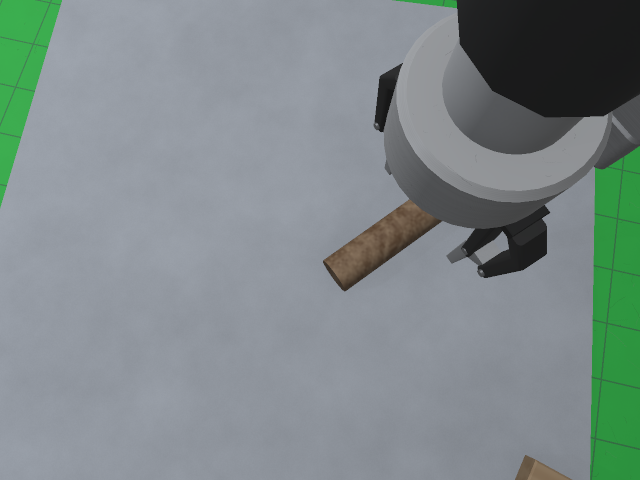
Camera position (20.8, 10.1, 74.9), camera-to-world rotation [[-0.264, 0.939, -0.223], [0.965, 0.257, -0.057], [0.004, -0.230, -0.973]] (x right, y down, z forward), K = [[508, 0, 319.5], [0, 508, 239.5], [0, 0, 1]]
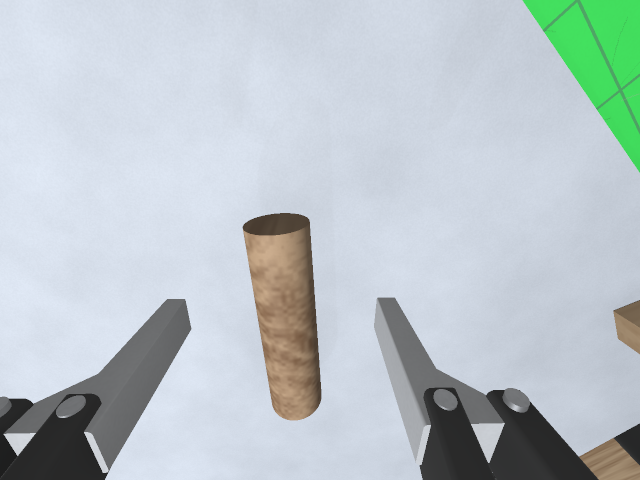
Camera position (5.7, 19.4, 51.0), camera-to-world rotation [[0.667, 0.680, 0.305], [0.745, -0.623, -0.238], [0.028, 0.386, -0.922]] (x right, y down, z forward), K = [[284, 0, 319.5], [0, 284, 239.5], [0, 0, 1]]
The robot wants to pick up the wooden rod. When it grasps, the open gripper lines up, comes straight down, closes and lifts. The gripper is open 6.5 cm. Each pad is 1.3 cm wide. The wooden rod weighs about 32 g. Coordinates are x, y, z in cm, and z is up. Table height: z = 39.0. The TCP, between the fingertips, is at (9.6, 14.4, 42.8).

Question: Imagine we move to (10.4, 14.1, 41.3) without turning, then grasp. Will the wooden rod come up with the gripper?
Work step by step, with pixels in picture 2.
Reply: Open fingertips: (213, 306) and (372, 305)
Their height above the table: 2.3 cm
Way in: clear.
The fingers overlap it by 0.3 cm from their tips.
They meet a corner or a slope.
That's too steep for friction to hold.
Answer: No.
